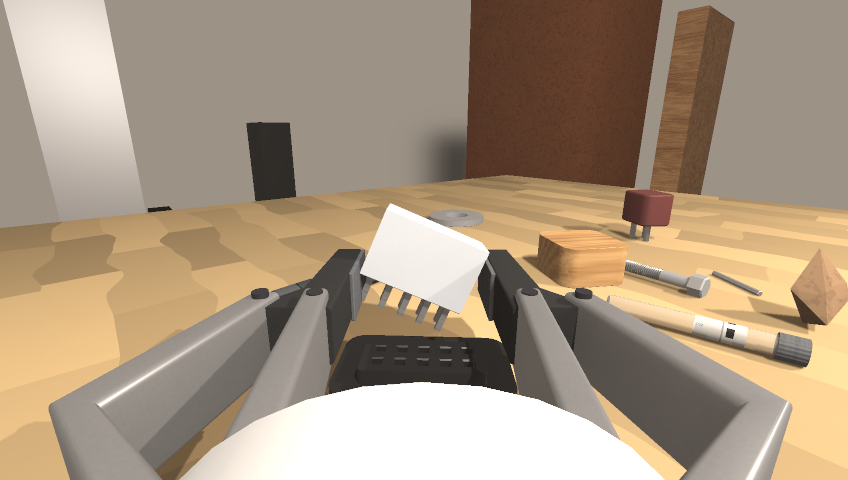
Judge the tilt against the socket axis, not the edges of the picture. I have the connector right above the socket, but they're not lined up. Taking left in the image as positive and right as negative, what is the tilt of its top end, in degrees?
-24°
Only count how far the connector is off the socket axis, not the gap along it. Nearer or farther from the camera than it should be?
farther
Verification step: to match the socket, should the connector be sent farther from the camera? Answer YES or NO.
NO
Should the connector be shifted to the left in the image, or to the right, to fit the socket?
It should be shifted to the right.
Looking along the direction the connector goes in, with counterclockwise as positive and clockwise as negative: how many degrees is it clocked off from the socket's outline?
3°
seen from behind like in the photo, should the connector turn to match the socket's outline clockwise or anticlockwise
clockwise
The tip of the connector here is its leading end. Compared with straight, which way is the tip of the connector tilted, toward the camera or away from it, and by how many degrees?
Toward the camera, 3°
